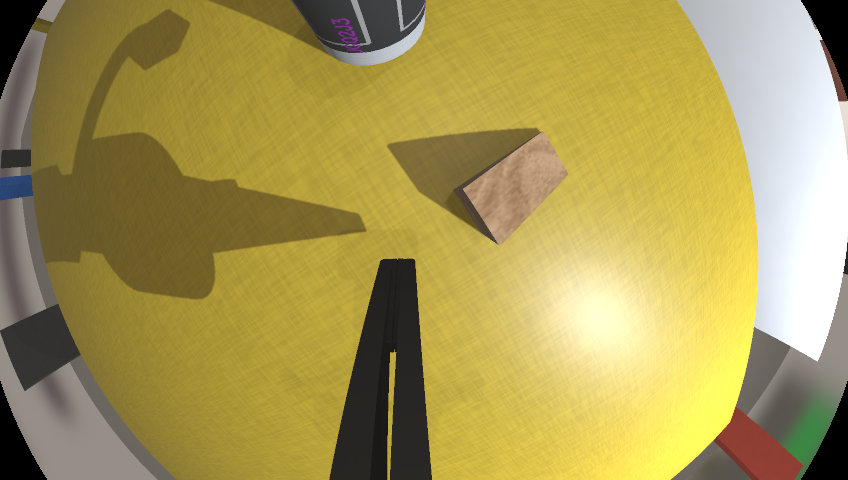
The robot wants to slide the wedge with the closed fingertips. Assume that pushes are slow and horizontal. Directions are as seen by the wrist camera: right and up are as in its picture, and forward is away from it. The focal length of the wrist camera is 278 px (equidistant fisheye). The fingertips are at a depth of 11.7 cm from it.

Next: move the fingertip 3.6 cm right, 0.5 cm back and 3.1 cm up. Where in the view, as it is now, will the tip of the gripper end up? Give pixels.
(485, 189)

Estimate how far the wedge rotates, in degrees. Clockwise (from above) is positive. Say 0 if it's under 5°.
11
